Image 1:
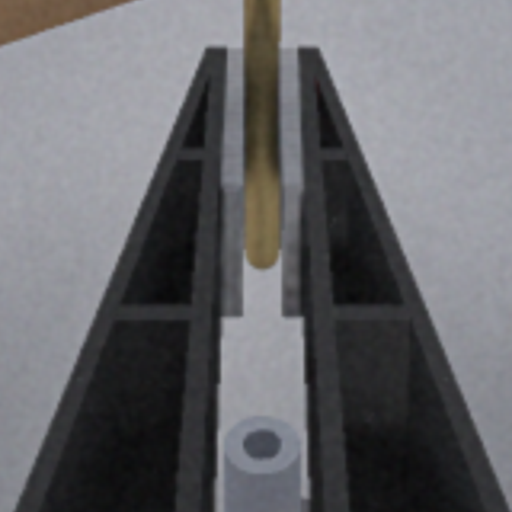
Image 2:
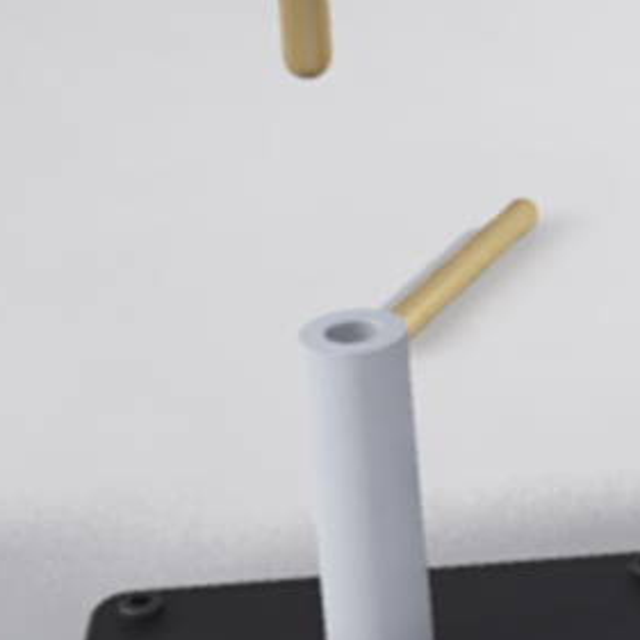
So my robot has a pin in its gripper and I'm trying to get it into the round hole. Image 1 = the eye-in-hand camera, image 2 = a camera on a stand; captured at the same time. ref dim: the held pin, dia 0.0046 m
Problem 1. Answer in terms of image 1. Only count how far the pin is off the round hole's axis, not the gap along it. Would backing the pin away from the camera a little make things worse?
Yes
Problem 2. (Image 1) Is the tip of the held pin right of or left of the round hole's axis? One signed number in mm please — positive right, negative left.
0
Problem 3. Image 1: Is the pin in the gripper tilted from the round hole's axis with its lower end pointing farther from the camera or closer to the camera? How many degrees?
Farther, 1 degree
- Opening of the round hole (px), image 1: (262, 444)
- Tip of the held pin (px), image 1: (262, 266)
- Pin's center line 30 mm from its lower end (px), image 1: (262, 58)
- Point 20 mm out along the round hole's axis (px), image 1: (262, 312)
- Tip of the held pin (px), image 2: (309, 78)
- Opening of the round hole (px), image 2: (352, 331)
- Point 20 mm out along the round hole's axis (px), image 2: (335, 132)
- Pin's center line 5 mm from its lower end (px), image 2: (305, 26)
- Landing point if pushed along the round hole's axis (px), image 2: (332, 334)
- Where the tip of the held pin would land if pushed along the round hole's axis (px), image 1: (262, 433)
